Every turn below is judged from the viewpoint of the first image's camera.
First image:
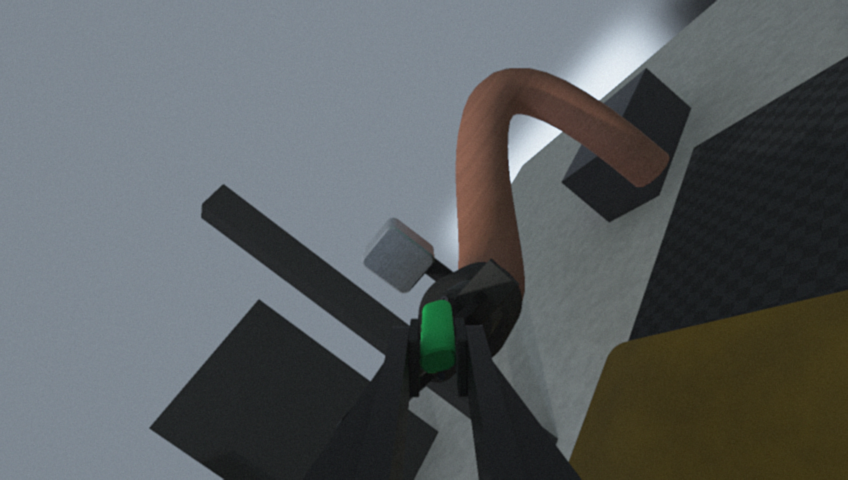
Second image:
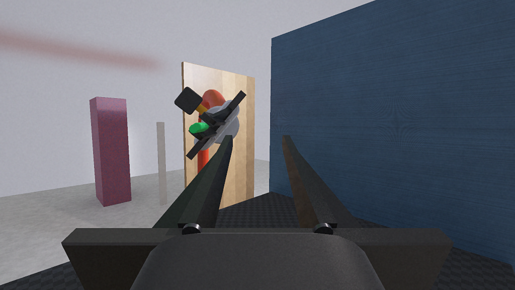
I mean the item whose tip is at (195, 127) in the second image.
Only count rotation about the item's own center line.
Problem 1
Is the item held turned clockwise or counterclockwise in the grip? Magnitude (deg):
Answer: 17 degrees counterclockwise
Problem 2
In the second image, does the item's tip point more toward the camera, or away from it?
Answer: toward
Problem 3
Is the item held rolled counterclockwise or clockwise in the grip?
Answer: counterclockwise
